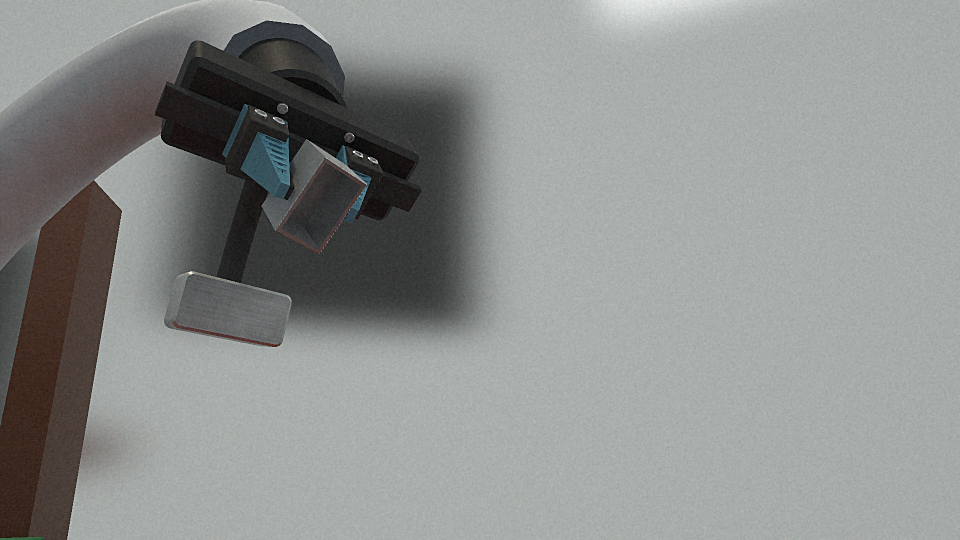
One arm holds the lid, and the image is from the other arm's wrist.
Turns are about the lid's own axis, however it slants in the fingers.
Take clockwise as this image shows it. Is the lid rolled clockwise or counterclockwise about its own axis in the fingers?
Clockwise

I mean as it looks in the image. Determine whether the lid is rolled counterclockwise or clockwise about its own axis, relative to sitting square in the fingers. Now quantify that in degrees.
Clockwise, 11 degrees
